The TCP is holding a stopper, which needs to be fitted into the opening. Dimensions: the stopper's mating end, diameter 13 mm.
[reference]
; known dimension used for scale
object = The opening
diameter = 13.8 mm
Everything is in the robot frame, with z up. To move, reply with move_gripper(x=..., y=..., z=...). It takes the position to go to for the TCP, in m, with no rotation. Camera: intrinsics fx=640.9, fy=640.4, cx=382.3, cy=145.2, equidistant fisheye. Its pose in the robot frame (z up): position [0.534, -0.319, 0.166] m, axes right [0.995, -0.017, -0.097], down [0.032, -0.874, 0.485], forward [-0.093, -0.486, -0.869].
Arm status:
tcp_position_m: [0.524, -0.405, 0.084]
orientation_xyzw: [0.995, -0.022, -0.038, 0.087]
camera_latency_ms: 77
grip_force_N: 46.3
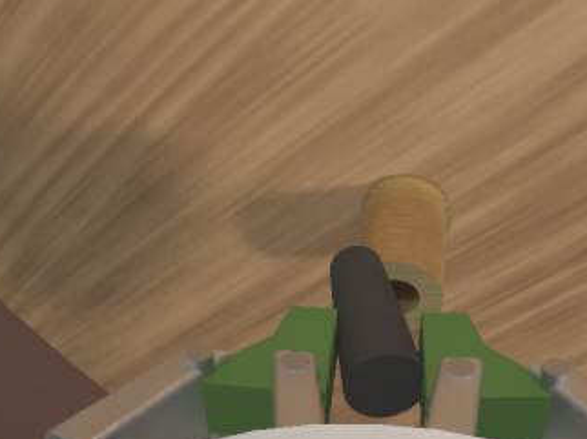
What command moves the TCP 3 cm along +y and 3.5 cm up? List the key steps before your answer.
Now at [0.524, -0.405, 0.084]
Move by [0.000, 0.030, 0.035]
x: 0.524 + 0.000 = 0.524
y: -0.405 + 0.030 = -0.375
z: 0.084 + 0.035 = 0.119
=> move_gripper(x=0.524, y=-0.375, z=0.119)
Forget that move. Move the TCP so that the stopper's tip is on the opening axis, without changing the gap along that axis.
move_gripper(x=0.530, y=-0.441, z=0.084)
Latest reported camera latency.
77 ms
